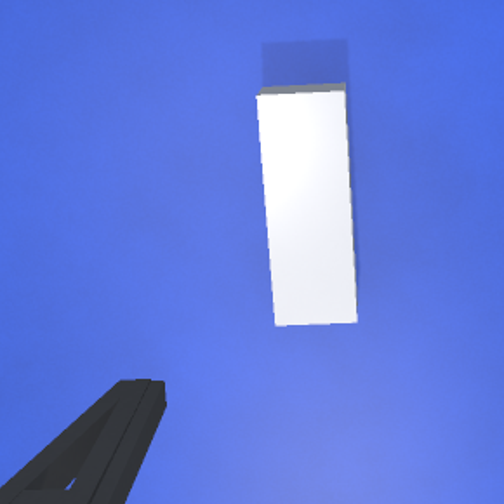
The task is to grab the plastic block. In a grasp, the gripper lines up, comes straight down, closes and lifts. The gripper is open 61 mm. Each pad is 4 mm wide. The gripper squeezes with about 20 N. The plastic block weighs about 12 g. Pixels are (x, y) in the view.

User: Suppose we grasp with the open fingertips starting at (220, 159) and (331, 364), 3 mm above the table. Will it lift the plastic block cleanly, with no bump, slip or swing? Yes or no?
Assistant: No
